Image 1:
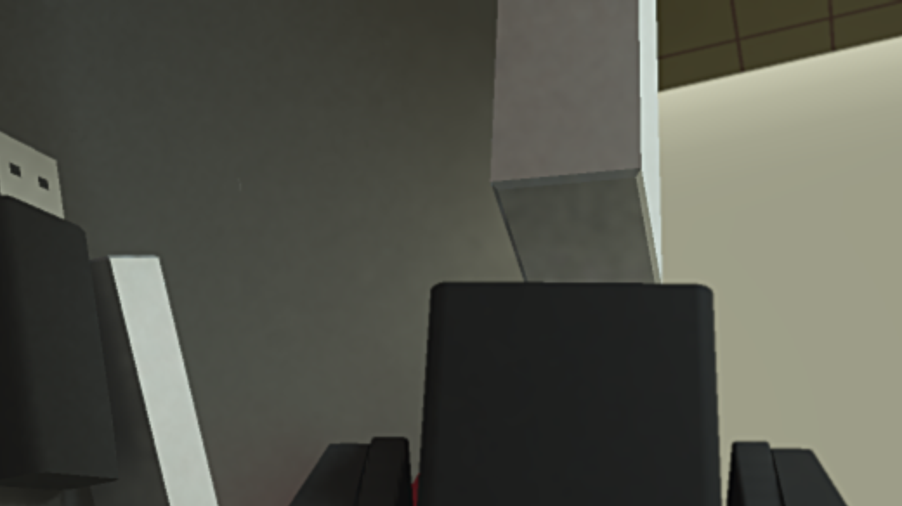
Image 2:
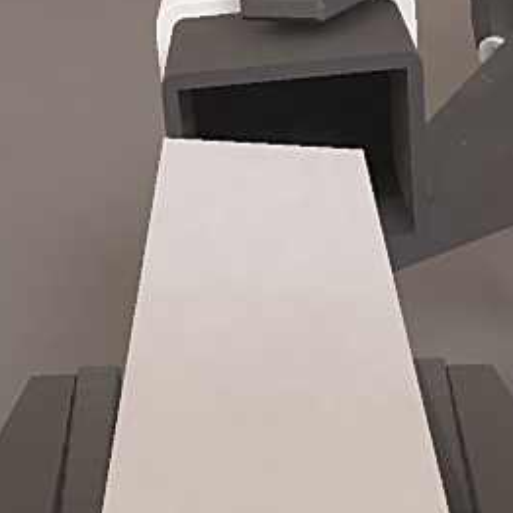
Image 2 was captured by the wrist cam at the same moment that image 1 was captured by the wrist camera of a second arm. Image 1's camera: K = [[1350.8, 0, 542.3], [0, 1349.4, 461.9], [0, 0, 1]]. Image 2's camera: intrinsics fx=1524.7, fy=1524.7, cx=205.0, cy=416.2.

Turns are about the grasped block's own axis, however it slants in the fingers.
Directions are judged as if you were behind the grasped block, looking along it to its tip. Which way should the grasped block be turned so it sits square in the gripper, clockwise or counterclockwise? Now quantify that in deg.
counterclockwise, 5 degrees
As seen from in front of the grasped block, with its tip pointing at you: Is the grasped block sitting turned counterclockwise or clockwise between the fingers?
counterclockwise
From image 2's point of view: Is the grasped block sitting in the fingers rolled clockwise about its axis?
yes
